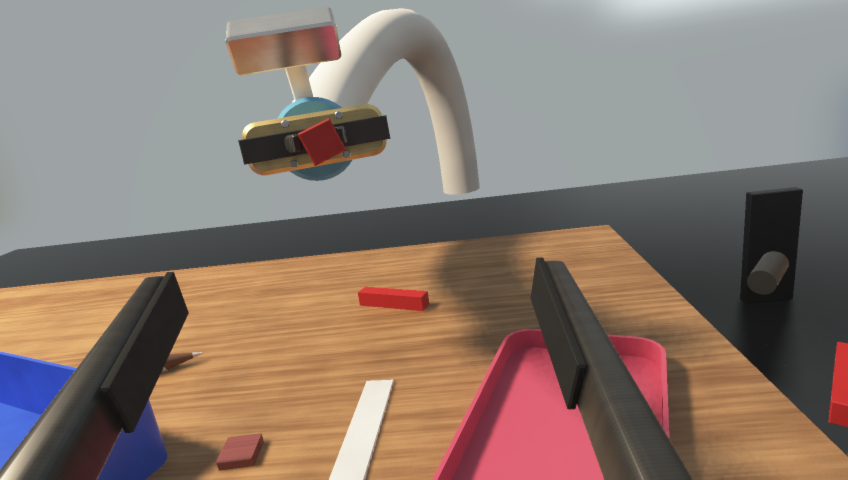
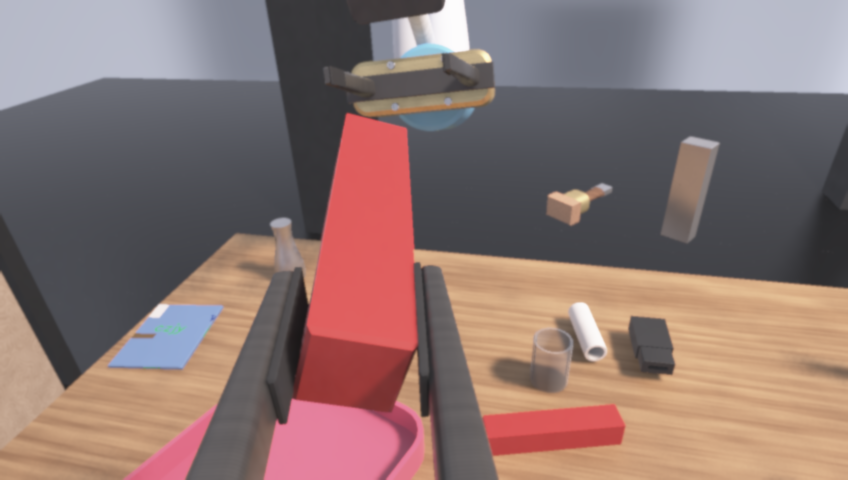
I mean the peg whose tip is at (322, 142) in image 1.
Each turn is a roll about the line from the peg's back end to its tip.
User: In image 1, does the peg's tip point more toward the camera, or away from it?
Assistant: toward

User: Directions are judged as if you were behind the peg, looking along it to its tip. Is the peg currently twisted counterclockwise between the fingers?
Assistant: no
